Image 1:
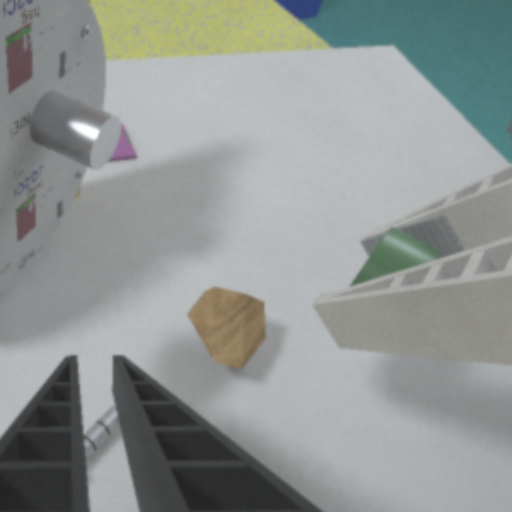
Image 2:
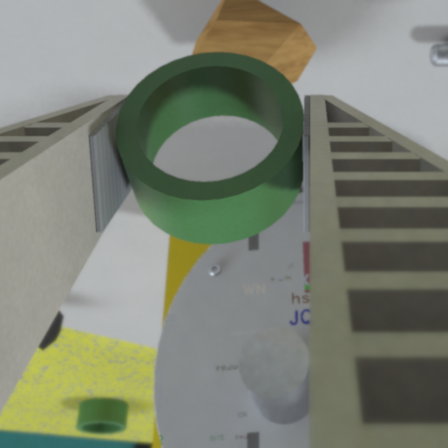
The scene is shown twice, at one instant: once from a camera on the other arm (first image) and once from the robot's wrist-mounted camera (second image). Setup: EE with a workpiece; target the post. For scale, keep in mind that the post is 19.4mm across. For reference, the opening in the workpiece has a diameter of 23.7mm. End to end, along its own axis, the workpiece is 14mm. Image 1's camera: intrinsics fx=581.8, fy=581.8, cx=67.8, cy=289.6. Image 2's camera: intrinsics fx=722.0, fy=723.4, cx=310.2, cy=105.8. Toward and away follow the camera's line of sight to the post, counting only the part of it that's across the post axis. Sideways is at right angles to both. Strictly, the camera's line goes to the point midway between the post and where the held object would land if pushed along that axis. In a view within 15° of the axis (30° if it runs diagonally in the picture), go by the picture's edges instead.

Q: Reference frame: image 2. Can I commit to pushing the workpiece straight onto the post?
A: No. Tilt the workpiece's rear end 5° to the left, pivoting on its leading end. Move the workpiece 3 mm to the left and 3 mm nearer to the camera. Then guide it straight on.
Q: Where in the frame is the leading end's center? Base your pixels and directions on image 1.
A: (360, 272)
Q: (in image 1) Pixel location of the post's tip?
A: (105, 143)
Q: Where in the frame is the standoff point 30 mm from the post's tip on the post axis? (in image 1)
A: (183, 177)
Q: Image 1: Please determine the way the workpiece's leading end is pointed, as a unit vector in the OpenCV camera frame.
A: [-0.76, -0.52, 0.39]
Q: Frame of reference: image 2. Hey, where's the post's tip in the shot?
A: (273, 361)
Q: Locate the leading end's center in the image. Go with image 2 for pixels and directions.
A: (219, 168)
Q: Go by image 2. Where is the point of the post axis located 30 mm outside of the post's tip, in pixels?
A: (257, 319)
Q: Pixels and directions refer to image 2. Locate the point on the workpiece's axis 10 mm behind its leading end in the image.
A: (213, 134)
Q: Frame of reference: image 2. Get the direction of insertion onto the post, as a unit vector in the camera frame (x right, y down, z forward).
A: [0.09, 0.61, 0.79]
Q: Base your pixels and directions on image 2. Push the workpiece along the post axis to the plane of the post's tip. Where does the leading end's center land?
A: (281, 347)
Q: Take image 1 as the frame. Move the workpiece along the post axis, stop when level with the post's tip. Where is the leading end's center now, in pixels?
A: (101, 155)
